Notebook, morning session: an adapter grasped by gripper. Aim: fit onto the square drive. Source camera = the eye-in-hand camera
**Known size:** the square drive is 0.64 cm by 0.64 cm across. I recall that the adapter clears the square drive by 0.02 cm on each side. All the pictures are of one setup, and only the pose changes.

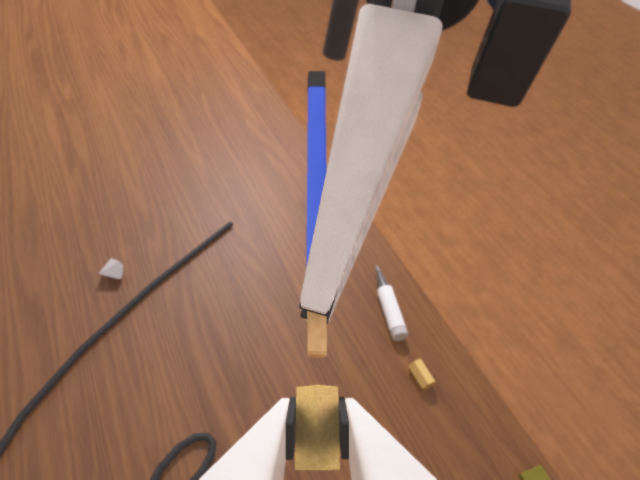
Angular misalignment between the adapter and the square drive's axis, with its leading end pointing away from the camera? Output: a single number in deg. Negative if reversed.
0.0
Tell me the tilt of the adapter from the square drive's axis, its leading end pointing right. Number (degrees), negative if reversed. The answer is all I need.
0.0
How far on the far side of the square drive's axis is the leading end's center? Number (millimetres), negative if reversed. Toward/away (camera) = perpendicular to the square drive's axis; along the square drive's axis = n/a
0.0
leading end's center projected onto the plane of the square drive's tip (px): [317, 356]

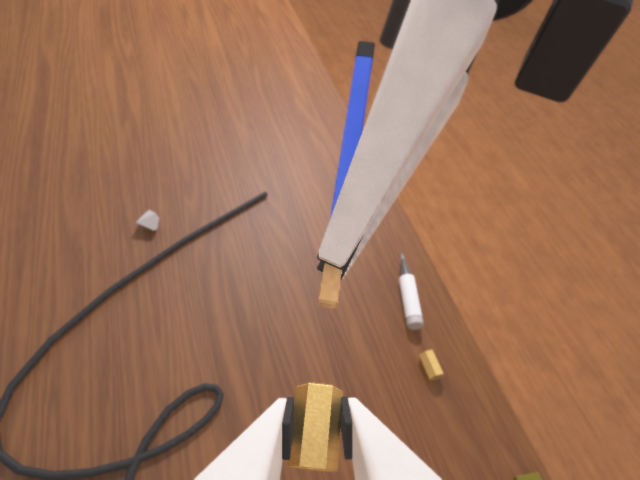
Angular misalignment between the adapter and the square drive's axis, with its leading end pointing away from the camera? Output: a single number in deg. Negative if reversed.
4.1
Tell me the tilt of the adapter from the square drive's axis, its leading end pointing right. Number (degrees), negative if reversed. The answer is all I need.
-2.7
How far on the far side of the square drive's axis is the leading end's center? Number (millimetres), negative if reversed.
0.0
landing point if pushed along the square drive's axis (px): [331, 306]

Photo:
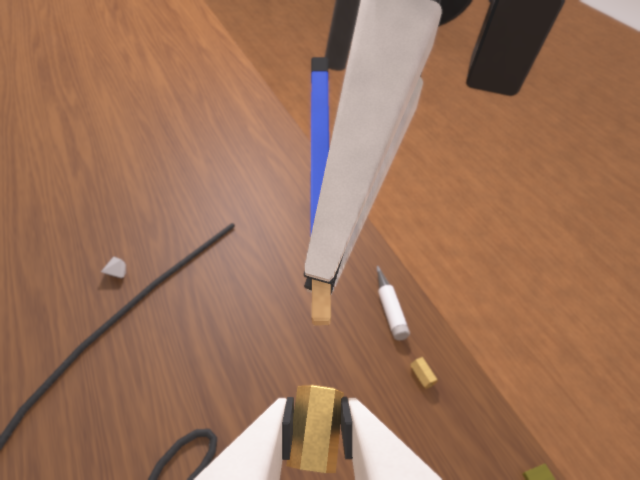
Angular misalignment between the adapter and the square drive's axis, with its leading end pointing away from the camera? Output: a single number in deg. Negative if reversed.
-4.4
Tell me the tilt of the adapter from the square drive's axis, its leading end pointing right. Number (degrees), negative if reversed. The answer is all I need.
7.7
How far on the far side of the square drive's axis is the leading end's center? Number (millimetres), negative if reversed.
3.8
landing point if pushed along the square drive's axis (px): [320, 326]

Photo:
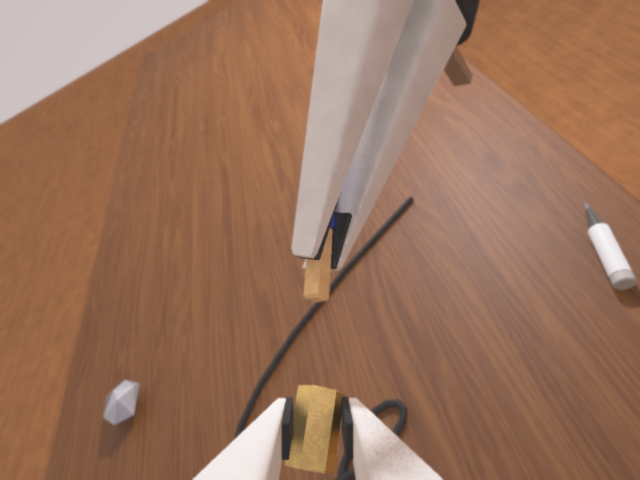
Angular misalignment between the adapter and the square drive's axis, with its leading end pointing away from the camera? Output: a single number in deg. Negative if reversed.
0.0
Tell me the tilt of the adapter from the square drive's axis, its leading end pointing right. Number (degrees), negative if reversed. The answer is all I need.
5.8
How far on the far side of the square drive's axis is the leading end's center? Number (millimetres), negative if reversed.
4.5
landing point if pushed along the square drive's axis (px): [326, 304]

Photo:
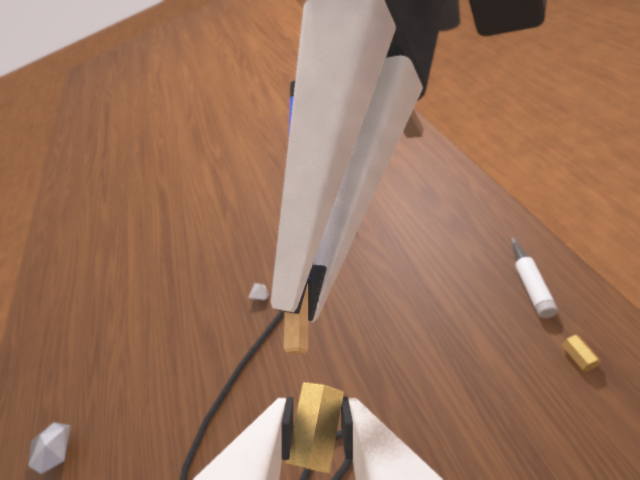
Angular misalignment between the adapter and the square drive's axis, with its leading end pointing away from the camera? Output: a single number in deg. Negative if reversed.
1.1
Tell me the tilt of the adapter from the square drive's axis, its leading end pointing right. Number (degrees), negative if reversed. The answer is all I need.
12.2
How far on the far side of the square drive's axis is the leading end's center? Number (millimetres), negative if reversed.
-7.0
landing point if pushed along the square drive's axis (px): [322, 347]

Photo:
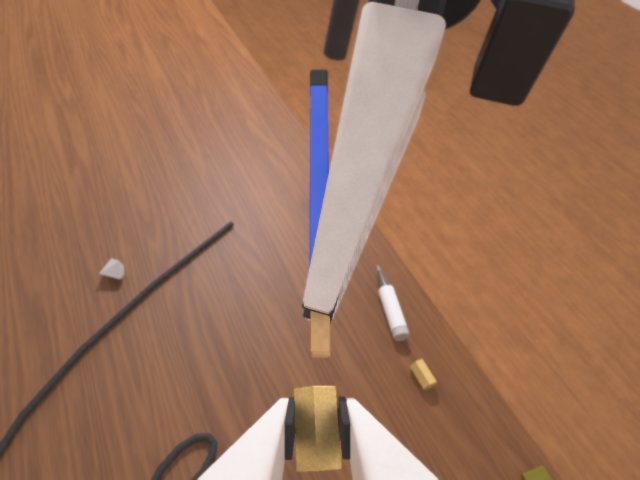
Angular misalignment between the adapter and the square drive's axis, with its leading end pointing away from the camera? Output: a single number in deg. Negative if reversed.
-1.3
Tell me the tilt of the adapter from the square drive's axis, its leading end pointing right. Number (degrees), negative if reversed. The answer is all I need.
-3.0
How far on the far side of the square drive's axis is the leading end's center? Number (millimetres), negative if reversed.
1.0
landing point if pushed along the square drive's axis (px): [315, 356]

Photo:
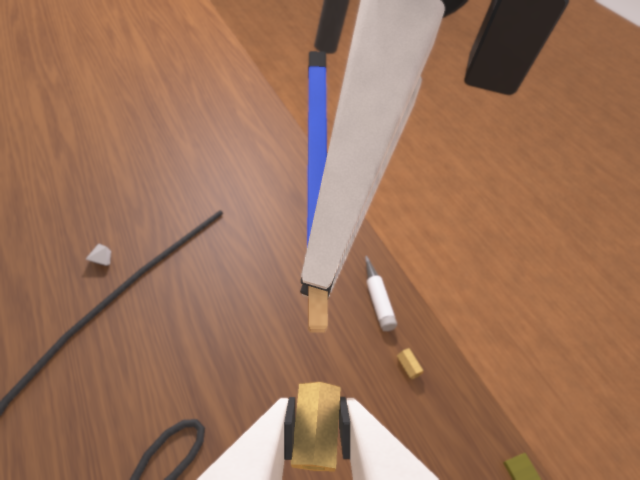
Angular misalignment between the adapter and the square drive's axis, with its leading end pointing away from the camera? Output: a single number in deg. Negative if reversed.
6.7
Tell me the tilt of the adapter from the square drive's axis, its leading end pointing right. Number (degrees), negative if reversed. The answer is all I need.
4.9
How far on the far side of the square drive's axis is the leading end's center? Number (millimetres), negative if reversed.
4.3
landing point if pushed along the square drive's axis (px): [319, 334]

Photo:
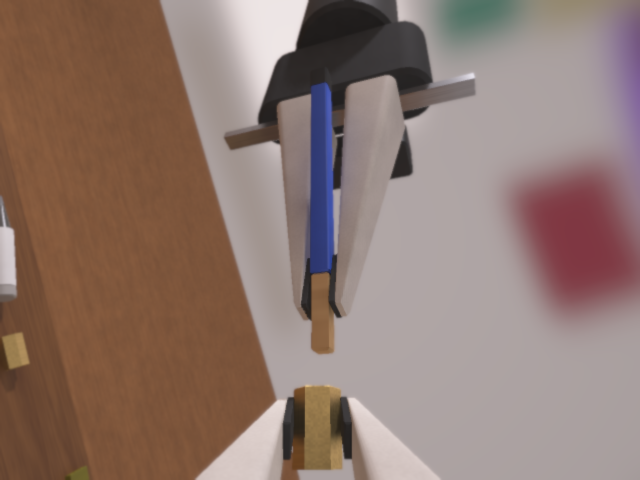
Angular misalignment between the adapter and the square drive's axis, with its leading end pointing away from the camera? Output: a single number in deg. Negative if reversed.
0.0
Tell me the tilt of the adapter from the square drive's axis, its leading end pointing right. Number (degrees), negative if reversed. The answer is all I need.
0.0
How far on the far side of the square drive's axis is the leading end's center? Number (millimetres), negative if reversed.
0.7
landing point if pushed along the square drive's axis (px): [317, 353]
